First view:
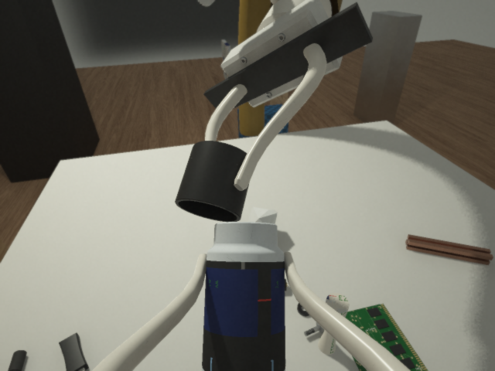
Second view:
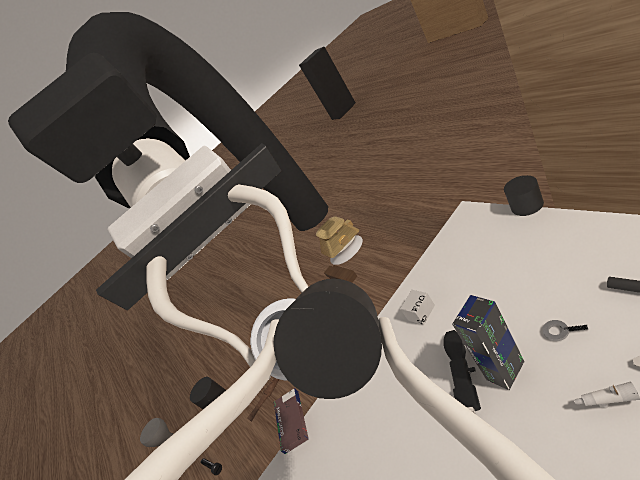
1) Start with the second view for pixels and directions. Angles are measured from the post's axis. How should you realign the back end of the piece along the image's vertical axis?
Tilt it up
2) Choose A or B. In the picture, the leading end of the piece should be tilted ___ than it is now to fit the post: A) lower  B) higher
A
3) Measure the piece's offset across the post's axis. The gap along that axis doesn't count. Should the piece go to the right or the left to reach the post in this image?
The left
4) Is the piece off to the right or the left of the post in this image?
The right
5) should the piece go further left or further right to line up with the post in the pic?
further left
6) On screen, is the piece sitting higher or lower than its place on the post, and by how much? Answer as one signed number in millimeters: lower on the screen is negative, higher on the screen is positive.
+7.0 mm
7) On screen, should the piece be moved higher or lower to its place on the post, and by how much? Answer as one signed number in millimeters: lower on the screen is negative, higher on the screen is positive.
-7.0 mm
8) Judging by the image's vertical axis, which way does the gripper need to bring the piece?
Down
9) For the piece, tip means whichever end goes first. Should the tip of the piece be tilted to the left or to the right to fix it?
The tip should be tilted to the left.
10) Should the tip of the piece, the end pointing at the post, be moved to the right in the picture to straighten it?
No
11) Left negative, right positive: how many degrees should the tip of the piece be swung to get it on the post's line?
-3°
